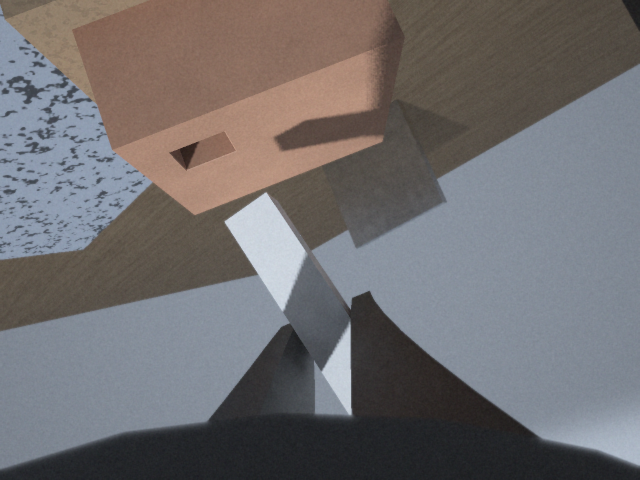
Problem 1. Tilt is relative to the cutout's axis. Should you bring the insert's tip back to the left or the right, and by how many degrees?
The right, 12°

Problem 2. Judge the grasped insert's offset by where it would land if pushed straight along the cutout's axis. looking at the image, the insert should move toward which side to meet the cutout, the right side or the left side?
the left side

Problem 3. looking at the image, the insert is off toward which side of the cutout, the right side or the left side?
the right side
